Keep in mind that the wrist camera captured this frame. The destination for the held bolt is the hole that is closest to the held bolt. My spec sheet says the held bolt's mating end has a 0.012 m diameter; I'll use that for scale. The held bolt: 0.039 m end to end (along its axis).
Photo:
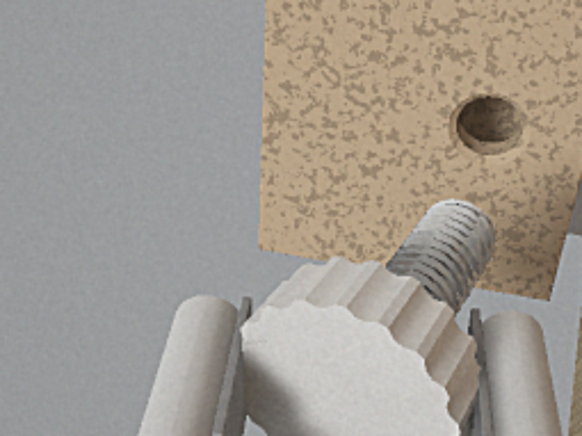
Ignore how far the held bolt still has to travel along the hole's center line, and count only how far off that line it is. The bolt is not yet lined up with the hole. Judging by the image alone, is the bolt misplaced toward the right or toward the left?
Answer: Toward the left
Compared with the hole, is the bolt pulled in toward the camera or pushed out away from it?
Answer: Pulled in
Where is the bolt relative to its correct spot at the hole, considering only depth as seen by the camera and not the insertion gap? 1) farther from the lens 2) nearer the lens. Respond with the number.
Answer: 2
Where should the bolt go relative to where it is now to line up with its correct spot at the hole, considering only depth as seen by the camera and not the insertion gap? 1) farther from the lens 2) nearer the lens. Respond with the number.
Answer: 1
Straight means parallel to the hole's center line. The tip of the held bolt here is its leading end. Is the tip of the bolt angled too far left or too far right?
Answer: Too far right
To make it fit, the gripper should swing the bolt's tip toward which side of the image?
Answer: Left
